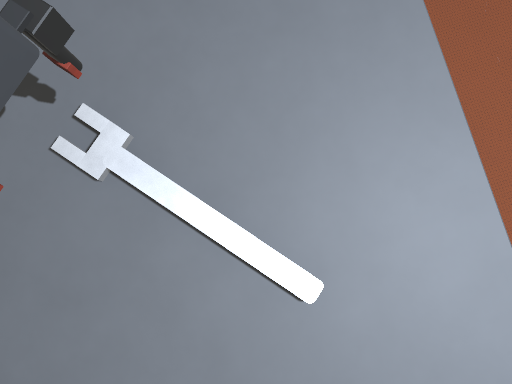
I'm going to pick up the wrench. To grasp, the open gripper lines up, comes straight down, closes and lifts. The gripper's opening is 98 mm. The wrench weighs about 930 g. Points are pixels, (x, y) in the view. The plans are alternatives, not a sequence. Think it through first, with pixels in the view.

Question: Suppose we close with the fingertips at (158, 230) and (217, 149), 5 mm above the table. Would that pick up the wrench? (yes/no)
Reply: Way in: clear.
The fingers overlap it by 9 mm from their tips.
Width at the pads: 24 mm
Once gripped, the pads press on it head-on.
Weight: about 930 g
Center of mass: (180, 201), 1 mm horizontally from the middle of where it's gripped
The pads can hold that.
Answer: yes

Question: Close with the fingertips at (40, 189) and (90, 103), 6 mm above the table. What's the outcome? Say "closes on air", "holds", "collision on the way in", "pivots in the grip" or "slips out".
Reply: Way in: clear.
The fingers overlap it by 8 mm from their tips.
Width at the pads: 54 mm
Once gripped, the pads press on it head-on.
Weight: about 930 g
Center of mass: (180, 201), 128 mm horizontally from the middle of where it's gripped
That's more twist than the pads can resist.
Answer: pivots in the grip
